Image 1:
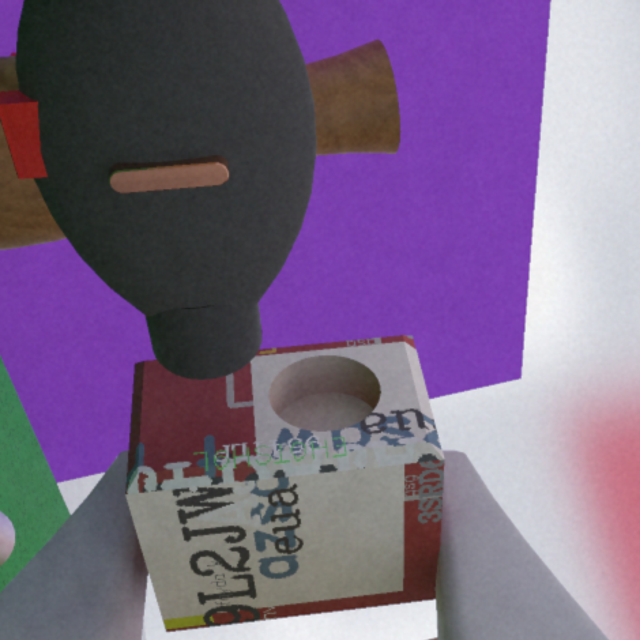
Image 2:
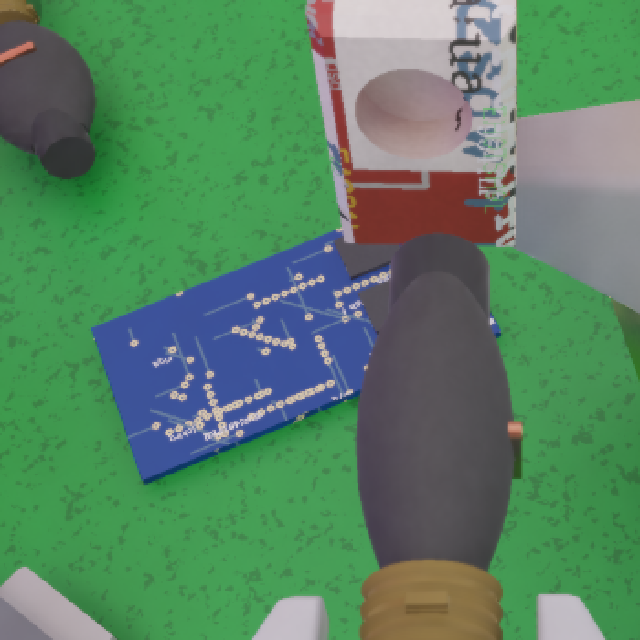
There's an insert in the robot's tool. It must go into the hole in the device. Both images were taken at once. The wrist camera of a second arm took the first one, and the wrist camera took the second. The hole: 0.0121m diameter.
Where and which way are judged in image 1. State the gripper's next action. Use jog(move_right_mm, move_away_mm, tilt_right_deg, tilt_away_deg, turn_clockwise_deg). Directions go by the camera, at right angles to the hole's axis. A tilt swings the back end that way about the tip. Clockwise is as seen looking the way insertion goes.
jog(11.2, 2.4, 0, 1, 0)
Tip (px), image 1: (208, 344)
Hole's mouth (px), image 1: (324, 391)
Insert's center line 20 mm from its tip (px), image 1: (177, 162)
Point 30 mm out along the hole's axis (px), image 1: (307, 136)
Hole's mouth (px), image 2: (413, 116)
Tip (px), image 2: (440, 265)
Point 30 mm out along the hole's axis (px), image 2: (397, 351)
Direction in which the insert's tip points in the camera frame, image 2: [-0.03, -0.88, 0.48]
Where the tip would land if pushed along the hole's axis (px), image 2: (444, 193)
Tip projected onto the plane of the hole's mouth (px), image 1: (221, 419)

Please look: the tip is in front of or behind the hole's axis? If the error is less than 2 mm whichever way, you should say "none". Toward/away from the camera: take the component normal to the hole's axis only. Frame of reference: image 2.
Behind

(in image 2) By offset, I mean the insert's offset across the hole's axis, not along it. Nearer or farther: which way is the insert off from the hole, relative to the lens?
Farther

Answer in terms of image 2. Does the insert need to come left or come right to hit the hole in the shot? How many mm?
Left, 3.8 mm
